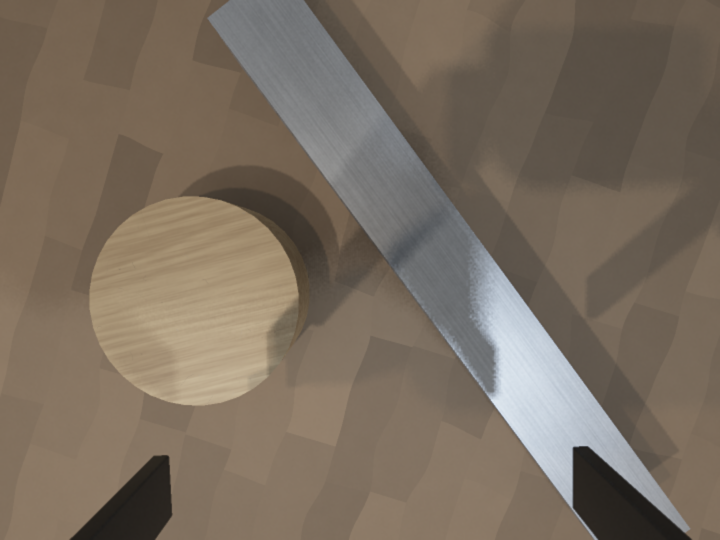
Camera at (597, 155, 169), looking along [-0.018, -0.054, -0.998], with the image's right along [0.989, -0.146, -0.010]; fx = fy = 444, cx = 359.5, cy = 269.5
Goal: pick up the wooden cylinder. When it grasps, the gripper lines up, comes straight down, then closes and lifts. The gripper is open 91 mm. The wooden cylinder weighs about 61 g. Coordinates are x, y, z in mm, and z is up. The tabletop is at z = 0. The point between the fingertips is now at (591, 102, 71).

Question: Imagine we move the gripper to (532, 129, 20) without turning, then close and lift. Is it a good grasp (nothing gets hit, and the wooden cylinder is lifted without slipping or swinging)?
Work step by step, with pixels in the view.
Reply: Open fingertips: (55, 350) and (320, 344)
Their height above the table: 20 mm
Way in: clear.
The fingers overlap it by 8 mm from their tips.
Width at the pads: 63 mm
Once gripped, the pads press on it about 15° from head-on.
Weight: about 61 g
Center of mass: (209, 297), 16 mm horizontally from the middle of where it's gripped
The pads can hold that.
Answer: Yes.
